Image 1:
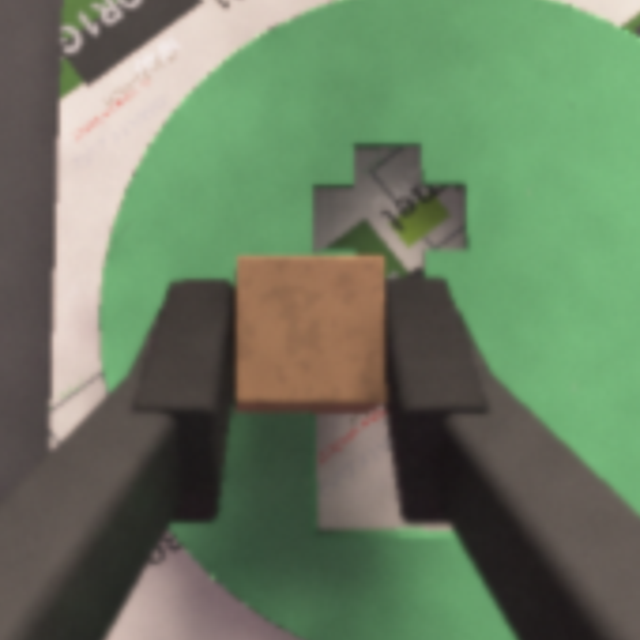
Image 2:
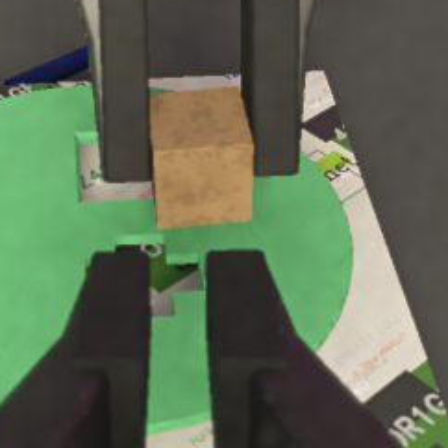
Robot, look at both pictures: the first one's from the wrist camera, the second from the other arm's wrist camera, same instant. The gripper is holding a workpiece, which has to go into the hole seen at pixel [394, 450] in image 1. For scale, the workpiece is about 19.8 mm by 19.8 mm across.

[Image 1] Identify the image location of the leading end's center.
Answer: [301, 347]

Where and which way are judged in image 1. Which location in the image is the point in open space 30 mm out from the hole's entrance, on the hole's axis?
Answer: [411, 441]

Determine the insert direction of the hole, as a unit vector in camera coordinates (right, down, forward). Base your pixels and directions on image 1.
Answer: [0.10, 0.19, 0.98]

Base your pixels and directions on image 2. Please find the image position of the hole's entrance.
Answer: [130, 163]

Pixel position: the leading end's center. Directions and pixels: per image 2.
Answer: [198, 194]

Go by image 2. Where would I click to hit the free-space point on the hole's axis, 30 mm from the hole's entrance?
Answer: [131, 53]

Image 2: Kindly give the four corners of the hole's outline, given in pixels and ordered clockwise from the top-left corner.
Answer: [78, 134], [175, 130], [186, 194], [82, 198]

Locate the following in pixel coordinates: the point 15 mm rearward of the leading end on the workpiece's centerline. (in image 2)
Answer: [197, 140]

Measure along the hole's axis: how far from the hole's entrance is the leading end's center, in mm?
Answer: 3.0 mm

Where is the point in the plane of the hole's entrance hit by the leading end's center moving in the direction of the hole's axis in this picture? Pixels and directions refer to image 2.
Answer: [198, 204]

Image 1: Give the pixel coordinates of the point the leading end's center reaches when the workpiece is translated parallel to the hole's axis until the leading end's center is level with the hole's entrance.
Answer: [301, 349]

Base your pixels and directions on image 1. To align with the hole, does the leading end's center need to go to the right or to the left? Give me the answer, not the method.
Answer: right

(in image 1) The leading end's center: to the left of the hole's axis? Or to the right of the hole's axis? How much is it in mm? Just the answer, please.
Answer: 13.6 mm left

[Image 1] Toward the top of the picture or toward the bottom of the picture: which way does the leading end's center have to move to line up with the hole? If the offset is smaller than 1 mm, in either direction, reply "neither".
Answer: down

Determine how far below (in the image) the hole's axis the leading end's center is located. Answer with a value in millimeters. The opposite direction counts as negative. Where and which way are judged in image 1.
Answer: -15.4

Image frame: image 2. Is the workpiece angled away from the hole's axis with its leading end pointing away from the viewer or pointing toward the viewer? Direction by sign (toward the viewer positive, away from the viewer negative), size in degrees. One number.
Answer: 0

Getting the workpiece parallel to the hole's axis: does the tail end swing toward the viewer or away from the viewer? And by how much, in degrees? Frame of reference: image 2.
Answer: 0°

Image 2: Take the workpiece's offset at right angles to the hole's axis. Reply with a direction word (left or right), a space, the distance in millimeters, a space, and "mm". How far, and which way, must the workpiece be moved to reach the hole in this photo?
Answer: left 15.5 mm

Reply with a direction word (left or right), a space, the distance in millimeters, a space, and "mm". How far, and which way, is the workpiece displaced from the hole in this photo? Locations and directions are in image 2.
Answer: right 15.5 mm
